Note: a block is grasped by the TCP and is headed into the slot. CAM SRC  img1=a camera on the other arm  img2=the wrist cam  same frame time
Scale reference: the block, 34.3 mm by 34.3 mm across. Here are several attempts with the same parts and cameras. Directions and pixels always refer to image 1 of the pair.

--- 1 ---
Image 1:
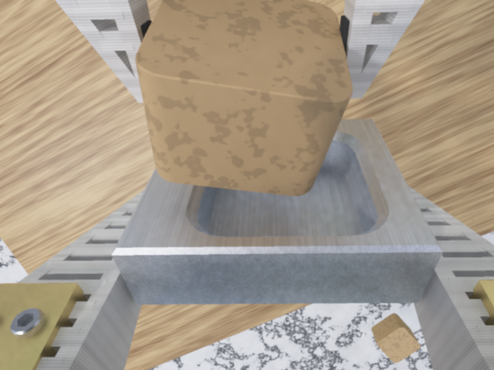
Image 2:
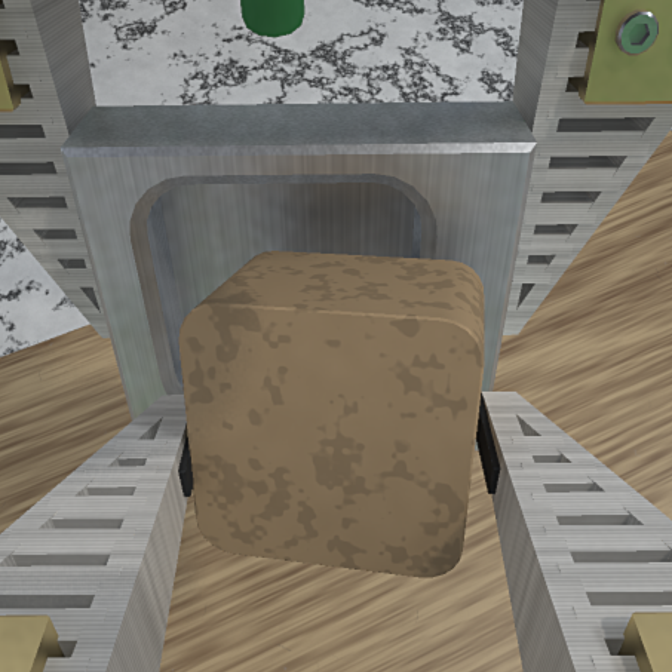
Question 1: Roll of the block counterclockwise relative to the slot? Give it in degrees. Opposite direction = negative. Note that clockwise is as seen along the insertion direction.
0
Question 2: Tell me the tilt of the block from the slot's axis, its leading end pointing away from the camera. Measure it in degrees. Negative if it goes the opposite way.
15
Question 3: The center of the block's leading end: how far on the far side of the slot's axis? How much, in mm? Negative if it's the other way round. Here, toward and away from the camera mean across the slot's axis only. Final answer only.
5.2
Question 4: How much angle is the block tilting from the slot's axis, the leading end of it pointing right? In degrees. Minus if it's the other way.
-10
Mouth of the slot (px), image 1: x=285, y=172
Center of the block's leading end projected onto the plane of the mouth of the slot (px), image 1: x=243, y=162

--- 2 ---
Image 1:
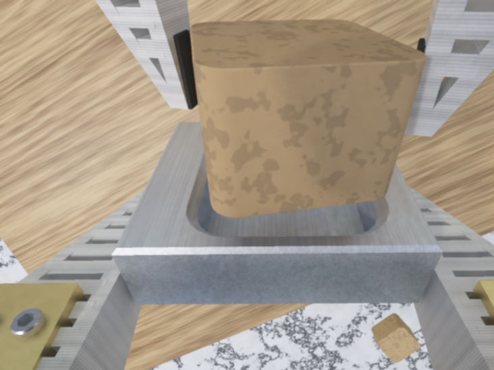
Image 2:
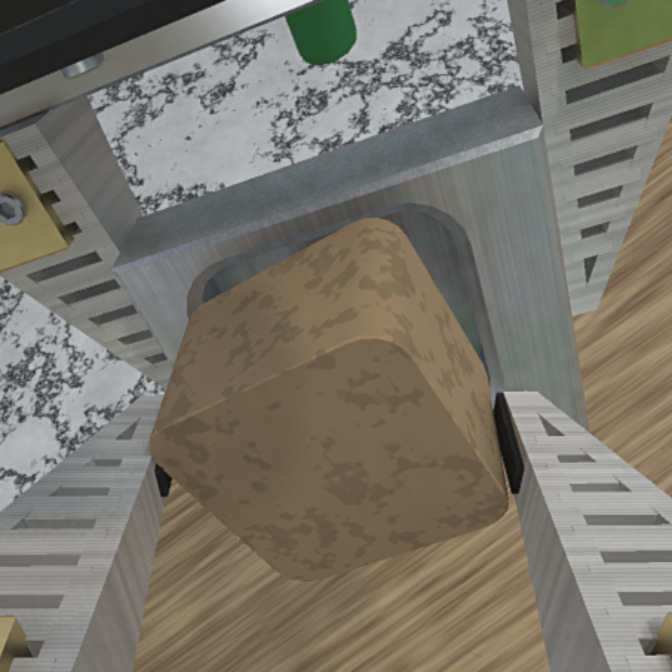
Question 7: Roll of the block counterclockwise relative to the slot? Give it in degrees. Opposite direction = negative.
12
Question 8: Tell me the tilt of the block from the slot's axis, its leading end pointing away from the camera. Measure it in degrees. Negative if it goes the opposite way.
-2
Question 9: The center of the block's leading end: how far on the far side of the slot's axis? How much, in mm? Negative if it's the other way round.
-5.1
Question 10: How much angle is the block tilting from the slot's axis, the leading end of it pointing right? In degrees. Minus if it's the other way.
-2
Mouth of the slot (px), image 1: x=285, y=172
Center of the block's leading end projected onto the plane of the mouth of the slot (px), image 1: x=285, y=185

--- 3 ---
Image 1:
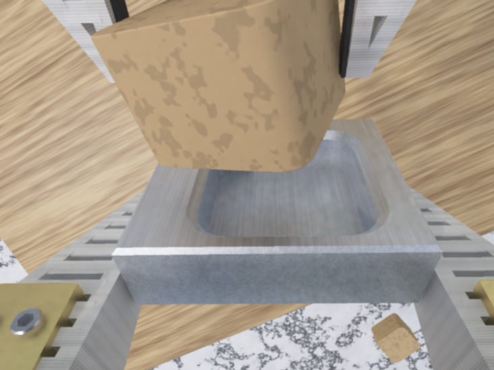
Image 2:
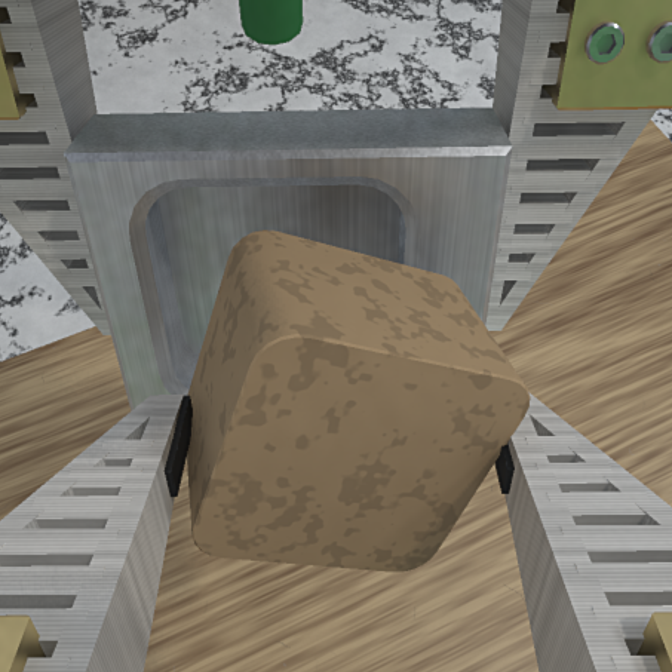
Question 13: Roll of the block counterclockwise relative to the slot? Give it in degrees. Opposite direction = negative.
-22
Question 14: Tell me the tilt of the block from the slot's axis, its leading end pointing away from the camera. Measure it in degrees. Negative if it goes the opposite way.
0
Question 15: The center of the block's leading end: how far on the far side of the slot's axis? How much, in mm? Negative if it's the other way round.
0.1
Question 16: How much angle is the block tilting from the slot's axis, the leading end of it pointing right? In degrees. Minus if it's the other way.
12
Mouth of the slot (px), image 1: x=285, y=172
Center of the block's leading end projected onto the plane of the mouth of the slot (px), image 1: x=257, y=172
